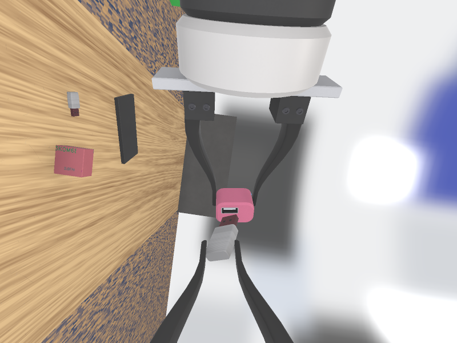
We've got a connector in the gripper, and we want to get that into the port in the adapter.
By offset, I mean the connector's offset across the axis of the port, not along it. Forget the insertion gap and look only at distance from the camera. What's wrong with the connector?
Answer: Too close to the camera.

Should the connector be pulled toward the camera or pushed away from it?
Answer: pushed

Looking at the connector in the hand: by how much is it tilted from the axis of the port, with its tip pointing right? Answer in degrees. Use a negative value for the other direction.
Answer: +16

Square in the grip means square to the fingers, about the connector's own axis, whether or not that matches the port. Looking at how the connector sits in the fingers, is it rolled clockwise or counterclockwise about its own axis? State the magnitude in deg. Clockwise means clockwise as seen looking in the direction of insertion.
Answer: 28° counterclockwise

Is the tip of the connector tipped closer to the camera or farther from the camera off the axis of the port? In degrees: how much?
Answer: 0°

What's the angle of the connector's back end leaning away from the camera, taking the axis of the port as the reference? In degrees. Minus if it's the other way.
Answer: 0
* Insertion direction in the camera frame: [-0.03, -0.49, 0.87]
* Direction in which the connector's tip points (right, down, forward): [0.25, -0.49, 0.84]
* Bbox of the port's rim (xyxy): [221, 207, 237, 213]
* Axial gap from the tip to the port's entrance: 11 mm

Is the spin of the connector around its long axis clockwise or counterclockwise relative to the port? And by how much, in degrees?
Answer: 28° counterclockwise
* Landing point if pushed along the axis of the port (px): (229, 208)
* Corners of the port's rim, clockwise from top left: (221, 207), (237, 207), (237, 213), (221, 213)
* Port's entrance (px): (229, 210)
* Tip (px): (230, 217)
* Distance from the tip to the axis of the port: 2 mm
